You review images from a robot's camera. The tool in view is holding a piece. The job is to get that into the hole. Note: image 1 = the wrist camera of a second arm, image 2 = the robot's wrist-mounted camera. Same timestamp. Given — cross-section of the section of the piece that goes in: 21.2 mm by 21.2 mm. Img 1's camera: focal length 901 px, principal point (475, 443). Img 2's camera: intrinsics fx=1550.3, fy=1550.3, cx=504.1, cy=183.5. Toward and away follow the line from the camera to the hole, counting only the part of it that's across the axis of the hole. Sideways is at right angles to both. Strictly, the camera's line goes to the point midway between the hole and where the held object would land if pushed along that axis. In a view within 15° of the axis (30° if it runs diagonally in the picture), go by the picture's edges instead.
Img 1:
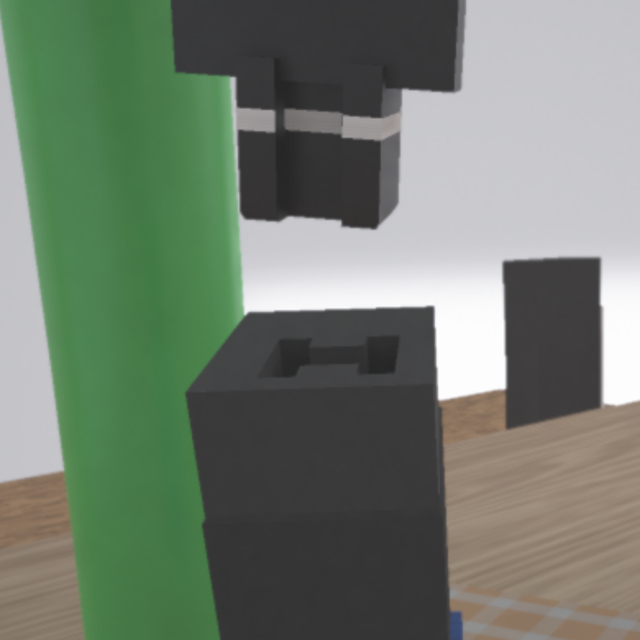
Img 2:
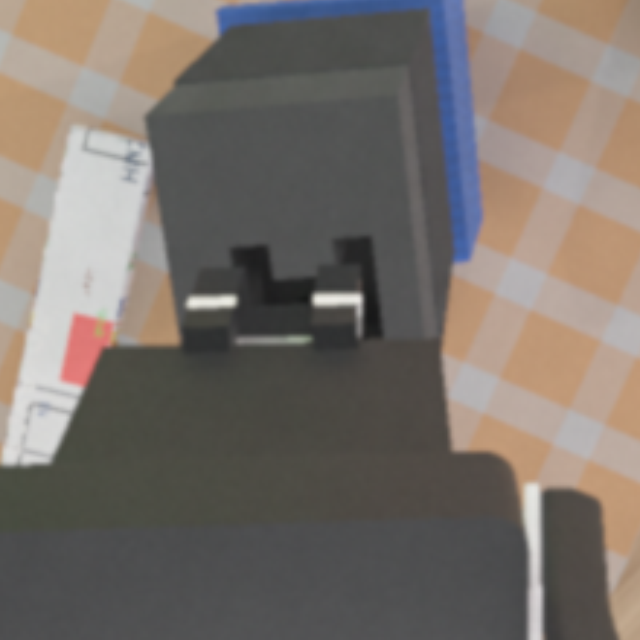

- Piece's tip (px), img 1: (324, 214)
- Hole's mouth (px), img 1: (333, 355)
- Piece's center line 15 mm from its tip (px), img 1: (324, 116)
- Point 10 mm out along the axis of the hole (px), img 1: (327, 296)
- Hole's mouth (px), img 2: (309, 308)
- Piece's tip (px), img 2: (283, 337)
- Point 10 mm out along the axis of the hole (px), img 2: (300, 333)
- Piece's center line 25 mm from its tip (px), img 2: (272, 413)
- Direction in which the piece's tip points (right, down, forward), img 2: [-0.08, -0.27, 0.96]
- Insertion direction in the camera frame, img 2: [0.01, -0.27, 0.96]
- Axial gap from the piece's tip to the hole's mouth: 22.5 mm
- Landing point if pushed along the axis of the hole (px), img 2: (305, 281)
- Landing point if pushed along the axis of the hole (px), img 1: (336, 347)

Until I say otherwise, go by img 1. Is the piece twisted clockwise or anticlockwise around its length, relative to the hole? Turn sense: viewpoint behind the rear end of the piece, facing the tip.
Clockwise

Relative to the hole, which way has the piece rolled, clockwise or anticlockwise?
Clockwise

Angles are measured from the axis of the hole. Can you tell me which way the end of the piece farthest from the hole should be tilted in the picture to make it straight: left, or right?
Left

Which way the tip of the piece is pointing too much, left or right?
It points too much to the left.

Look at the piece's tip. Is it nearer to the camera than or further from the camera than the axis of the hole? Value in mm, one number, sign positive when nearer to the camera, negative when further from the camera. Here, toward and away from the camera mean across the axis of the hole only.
-4.3
